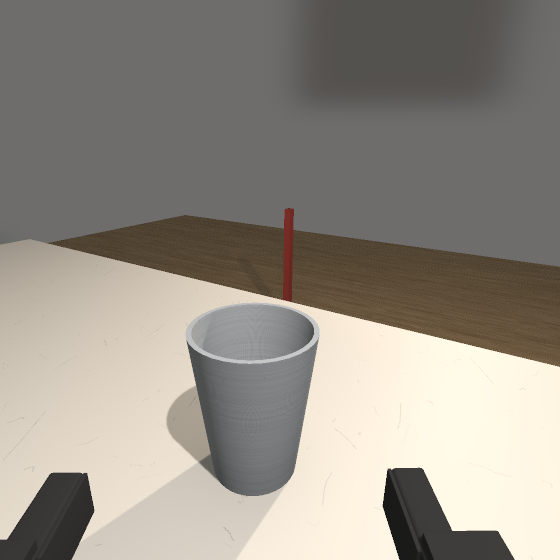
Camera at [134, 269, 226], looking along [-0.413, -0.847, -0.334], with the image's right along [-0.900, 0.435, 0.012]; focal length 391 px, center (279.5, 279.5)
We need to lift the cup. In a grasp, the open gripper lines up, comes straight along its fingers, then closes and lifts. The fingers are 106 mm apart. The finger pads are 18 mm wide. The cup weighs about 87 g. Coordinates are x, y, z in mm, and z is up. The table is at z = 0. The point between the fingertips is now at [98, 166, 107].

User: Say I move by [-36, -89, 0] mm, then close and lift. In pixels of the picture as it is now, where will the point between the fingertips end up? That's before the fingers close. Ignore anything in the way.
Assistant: [245, 354]

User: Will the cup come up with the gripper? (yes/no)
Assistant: no
